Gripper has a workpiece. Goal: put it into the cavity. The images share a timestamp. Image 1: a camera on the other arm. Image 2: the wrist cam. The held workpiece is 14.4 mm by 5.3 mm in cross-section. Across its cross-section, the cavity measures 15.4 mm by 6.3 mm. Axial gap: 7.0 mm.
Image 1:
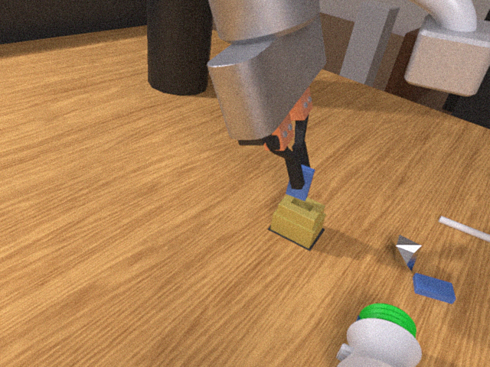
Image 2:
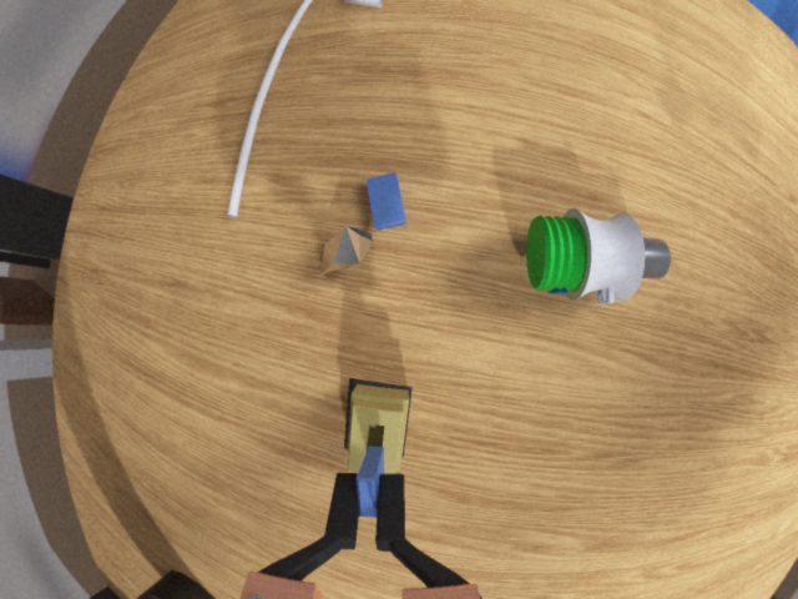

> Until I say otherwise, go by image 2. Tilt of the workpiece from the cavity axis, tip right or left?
Right
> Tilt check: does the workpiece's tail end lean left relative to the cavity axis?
Yes
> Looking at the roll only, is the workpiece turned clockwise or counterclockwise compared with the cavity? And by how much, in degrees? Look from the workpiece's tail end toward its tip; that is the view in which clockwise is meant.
7° counterclockwise
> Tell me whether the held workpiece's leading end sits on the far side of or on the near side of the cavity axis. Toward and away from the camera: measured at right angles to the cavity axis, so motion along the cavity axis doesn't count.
Far side
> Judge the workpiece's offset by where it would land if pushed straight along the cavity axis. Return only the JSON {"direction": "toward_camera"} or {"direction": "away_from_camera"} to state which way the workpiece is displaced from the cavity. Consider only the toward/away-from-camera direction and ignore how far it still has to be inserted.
{"direction": "away_from_camera"}
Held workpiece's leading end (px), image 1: (296, 196)
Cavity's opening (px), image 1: (302, 204)
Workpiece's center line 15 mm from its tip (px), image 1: (300, 179)
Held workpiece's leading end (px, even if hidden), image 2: (377, 463)
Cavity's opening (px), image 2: (374, 443)
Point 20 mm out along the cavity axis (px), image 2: (369, 467)
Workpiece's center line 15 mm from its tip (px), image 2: (371, 482)
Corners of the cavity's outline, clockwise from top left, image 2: (367, 423), (384, 425), (380, 461), (364, 459)
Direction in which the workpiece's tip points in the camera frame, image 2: [0.06, 0.06, 1.00]
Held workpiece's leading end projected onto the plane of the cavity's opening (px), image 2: (378, 455)
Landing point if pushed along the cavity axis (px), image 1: (294, 203)
